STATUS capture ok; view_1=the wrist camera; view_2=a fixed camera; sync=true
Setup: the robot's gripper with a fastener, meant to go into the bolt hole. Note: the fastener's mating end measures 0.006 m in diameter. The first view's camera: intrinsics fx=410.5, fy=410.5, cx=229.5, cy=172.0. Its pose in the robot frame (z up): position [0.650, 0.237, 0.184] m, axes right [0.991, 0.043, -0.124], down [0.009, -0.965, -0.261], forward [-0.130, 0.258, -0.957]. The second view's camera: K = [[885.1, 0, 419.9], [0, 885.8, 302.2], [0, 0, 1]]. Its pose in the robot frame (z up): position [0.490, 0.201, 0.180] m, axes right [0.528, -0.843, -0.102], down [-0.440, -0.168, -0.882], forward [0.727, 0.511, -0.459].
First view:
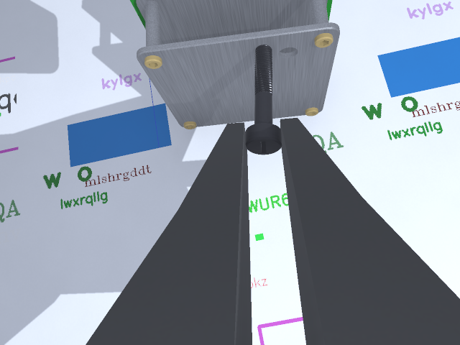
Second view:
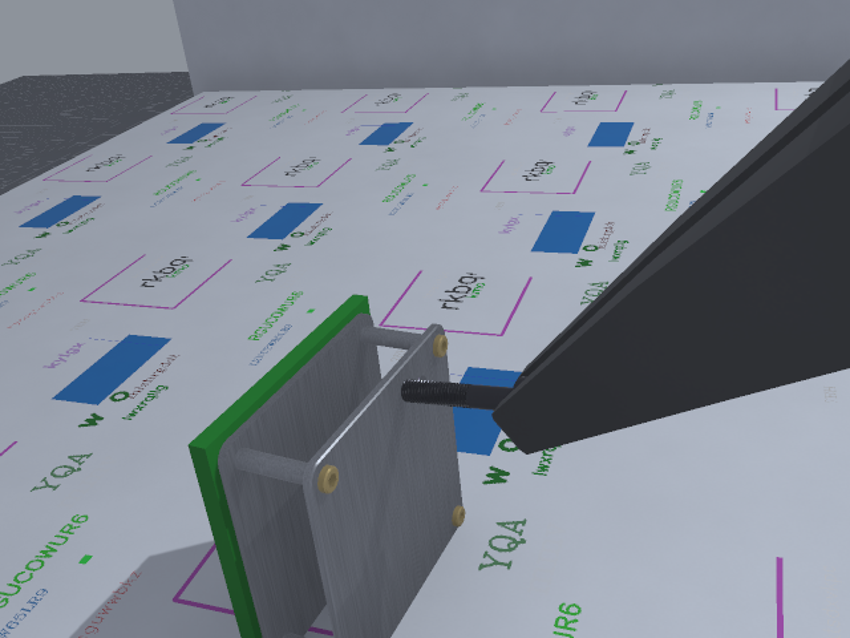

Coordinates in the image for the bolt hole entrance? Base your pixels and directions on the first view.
(288, 52)
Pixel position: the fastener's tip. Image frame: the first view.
(263, 50)
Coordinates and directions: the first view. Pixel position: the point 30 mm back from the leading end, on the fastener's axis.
(263, 124)
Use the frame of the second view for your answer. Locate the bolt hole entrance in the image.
(421, 388)
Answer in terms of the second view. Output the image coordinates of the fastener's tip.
(406, 390)
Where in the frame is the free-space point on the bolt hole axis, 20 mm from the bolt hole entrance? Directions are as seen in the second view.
(491, 400)
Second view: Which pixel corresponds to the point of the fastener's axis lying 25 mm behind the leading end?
(492, 398)
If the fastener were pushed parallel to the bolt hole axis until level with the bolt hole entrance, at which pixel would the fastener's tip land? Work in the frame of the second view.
(404, 390)
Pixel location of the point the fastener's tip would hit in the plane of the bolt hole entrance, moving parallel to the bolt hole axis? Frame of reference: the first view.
(263, 48)
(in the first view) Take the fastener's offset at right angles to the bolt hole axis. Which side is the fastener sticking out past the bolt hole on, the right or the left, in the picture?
left
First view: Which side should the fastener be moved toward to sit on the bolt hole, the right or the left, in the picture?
right
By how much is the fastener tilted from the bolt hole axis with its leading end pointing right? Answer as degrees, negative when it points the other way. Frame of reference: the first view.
4
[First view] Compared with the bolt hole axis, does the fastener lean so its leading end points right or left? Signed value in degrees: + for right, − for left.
4
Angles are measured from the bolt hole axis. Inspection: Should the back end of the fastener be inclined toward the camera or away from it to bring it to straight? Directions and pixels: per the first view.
The back end should be inclined 9° away from the camera.
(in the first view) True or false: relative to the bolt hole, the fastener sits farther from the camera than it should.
False
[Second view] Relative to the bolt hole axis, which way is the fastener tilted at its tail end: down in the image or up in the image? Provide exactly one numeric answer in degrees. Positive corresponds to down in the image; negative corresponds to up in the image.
-4
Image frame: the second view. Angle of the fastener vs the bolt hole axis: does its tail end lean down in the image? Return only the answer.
No
